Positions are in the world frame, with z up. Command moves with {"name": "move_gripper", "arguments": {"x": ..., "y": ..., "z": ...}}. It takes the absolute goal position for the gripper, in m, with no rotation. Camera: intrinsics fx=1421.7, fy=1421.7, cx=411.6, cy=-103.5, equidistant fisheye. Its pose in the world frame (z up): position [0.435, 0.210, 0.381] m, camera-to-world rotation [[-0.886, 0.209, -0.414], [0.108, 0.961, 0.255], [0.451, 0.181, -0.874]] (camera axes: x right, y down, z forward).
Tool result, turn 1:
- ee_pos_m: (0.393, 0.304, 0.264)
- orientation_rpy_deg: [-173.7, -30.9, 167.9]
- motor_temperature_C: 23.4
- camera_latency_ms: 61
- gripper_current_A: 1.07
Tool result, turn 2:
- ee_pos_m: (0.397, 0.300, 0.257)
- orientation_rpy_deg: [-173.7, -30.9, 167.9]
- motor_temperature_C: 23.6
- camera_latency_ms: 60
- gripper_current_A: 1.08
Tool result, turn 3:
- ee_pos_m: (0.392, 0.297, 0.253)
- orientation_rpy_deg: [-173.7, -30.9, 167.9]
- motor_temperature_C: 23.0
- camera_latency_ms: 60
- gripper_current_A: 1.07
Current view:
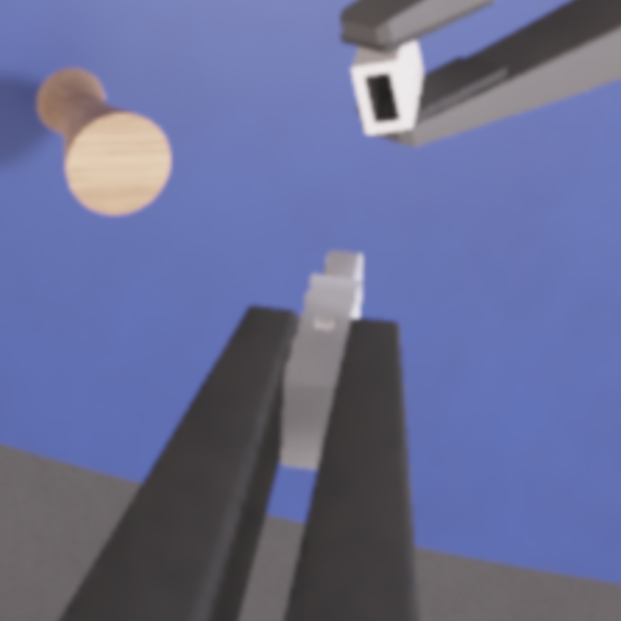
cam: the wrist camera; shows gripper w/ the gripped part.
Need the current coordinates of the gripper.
(0.392, 0.297, 0.253)

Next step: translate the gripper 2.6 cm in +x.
{"name": "move_gripper", "arguments": {"x": 0.418, "y": 0.297, "z": 0.253}}
